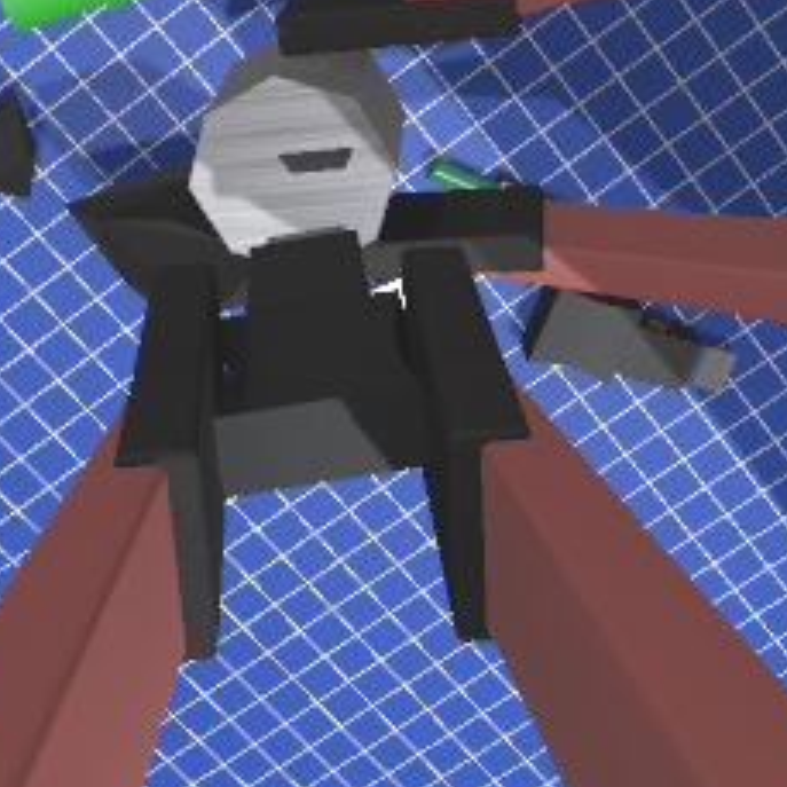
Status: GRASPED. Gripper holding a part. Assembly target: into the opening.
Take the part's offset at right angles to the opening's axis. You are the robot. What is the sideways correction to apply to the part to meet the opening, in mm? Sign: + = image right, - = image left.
-2.2 mm
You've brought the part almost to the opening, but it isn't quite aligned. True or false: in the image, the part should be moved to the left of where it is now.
True
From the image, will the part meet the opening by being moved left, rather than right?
Yes
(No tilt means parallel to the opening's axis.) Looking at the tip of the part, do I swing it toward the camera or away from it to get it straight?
Toward
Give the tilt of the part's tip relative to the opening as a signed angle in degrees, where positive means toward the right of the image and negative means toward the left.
-8°
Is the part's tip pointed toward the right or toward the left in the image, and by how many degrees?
Toward the left, 8°
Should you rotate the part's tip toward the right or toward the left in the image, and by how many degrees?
Toward the right, 8°
